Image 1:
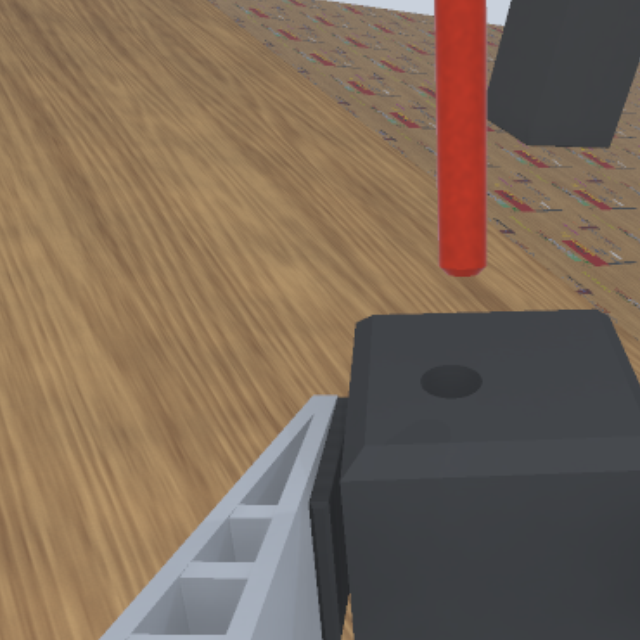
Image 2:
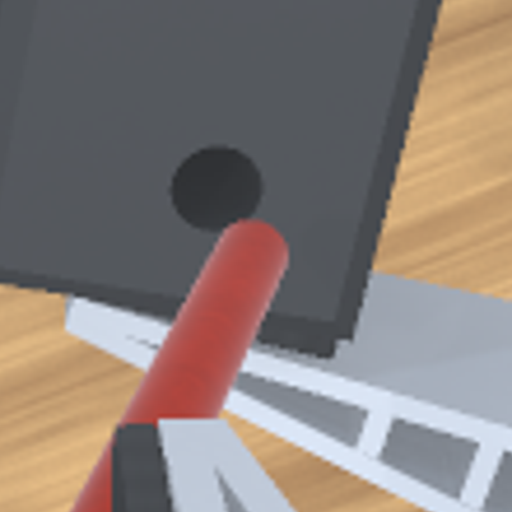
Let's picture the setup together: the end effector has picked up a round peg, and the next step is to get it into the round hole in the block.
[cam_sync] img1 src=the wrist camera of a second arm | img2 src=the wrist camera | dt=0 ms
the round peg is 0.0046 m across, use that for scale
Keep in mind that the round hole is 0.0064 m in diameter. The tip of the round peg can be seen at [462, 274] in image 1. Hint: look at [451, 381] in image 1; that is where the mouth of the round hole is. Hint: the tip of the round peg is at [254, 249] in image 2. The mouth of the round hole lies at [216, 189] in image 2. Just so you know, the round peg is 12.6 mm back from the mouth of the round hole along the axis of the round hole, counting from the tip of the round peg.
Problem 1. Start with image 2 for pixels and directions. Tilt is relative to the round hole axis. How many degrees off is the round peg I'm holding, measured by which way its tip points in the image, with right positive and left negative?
15°
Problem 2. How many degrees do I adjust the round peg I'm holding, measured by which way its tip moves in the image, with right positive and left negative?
-15°
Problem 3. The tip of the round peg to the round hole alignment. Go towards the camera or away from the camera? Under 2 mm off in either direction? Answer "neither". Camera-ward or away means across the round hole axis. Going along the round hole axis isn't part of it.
neither
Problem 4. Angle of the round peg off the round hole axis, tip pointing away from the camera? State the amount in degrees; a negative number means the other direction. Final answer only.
+8
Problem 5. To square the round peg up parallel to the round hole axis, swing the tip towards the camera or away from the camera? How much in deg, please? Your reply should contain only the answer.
towards, 8°
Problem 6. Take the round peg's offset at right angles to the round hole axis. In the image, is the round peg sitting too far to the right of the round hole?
Yes
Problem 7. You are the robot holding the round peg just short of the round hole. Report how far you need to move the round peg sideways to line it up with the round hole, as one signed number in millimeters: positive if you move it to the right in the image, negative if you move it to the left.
-1 mm
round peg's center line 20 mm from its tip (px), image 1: [460, 50]
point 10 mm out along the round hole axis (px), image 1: [451, 294]
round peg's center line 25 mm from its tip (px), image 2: [177, 403]
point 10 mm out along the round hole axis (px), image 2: [231, 246]
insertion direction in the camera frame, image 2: [0.01, -0.38, 0.93]
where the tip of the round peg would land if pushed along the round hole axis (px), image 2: [233, 177]
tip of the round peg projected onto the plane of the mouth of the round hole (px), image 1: [462, 386]
